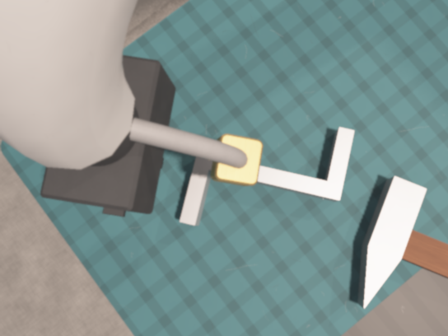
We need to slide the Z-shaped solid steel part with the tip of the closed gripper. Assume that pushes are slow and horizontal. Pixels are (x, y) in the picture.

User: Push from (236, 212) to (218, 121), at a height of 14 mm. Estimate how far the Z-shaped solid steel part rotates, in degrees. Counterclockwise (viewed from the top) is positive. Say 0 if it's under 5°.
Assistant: -29
